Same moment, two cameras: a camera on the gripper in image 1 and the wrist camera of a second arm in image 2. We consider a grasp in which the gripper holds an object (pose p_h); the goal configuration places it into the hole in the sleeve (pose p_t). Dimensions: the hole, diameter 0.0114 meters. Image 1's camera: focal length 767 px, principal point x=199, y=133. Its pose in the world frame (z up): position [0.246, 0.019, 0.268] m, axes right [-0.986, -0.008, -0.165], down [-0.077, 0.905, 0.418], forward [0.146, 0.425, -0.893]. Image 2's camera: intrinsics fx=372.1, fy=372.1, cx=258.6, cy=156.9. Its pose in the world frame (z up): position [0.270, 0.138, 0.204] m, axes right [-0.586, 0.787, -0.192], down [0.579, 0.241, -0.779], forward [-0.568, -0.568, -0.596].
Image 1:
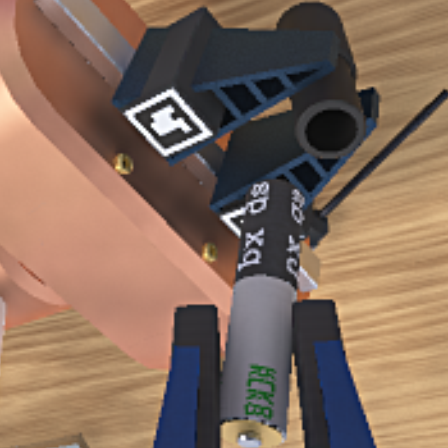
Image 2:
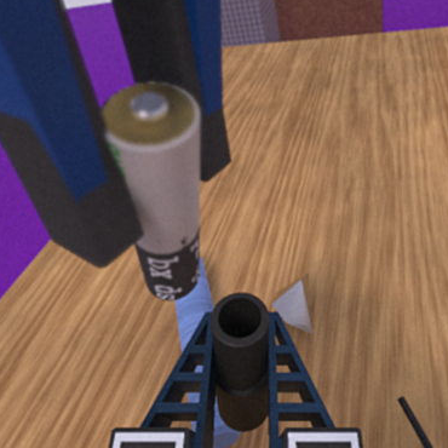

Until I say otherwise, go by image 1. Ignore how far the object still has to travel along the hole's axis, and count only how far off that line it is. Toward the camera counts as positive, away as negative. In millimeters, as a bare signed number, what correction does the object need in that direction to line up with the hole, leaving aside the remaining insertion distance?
-7.1
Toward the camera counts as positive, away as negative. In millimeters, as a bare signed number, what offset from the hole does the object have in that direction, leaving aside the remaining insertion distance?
7.1
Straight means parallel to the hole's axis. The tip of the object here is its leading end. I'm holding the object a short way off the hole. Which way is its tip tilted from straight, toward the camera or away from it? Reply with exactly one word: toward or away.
toward
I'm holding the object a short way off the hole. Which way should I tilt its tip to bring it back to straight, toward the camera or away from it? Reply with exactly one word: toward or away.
away
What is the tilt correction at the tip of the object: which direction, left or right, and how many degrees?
Left, 10°
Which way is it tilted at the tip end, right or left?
right
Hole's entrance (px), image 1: x=331, y=131
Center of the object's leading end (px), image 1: x=275, y=196
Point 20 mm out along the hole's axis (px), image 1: x=343, y=186
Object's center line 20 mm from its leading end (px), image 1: x=265, y=291
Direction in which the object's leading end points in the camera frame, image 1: [0.15, -0.73, 0.67]
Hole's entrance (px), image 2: x=239, y=317
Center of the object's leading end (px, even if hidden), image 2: x=172, y=274
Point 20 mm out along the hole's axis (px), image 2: x=237, y=267
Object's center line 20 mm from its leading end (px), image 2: x=165, y=223
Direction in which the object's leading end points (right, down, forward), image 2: [-0.12, 0.64, 0.76]
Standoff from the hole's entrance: 29.1 mm
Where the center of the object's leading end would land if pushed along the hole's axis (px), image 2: x=188, y=350
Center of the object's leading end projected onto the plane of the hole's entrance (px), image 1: x=267, y=113
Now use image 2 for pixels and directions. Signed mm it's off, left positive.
13.5 mm
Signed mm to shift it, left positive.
-13.5 mm
